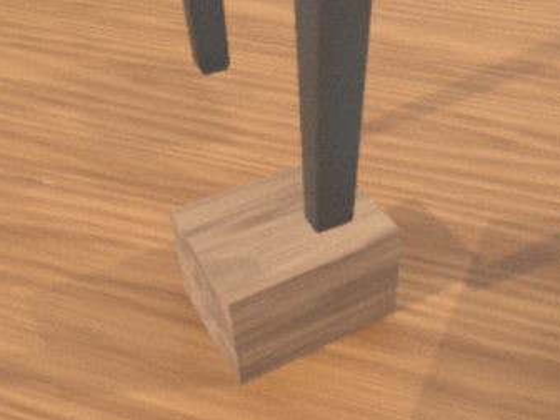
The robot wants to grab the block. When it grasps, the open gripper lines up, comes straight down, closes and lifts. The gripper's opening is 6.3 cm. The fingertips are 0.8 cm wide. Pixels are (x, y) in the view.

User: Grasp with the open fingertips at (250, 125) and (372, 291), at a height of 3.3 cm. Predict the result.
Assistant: The fingers miss it, and close on air.
